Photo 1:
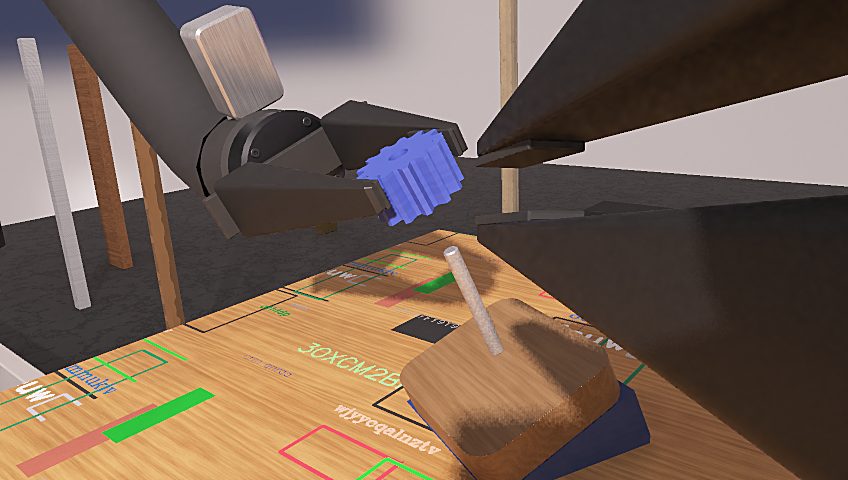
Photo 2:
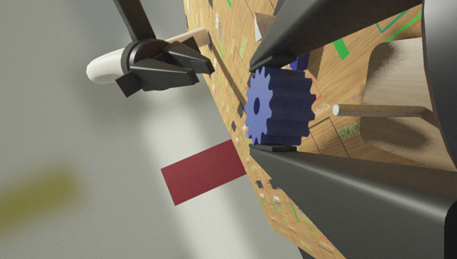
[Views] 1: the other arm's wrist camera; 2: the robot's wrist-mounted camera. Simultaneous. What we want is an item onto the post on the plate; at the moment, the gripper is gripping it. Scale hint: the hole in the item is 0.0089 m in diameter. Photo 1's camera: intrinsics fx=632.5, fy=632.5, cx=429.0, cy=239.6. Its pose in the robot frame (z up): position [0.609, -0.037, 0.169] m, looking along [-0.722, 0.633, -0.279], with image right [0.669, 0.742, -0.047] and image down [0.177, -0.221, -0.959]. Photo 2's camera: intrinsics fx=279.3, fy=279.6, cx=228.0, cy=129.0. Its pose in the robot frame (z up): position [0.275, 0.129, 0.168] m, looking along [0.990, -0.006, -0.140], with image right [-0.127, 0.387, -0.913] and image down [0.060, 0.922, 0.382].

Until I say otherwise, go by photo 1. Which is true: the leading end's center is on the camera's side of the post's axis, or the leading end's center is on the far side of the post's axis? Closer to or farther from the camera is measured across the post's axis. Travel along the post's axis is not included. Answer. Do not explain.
Far side
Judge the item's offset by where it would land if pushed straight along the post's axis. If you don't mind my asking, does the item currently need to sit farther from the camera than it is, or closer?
closer
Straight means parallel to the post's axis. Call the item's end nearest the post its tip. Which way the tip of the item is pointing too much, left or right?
It points too much to the right.
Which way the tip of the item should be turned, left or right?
It should be turned to the left.
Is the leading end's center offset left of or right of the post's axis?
Left
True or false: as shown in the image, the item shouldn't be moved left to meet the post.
True
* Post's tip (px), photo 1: (449, 249)
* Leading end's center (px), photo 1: (421, 198)
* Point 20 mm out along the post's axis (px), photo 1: (431, 210)
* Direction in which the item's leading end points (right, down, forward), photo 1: [0.44, 0.79, 0.42]
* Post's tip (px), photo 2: (335, 110)
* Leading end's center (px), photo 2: (295, 109)
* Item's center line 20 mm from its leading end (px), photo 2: (259, 106)
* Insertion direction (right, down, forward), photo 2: [0.97, 0.00, 0.24]
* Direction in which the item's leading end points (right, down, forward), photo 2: [0.97, 0.05, 0.25]
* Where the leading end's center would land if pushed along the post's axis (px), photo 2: (339, 109)
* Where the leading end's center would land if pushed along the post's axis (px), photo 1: (445, 248)
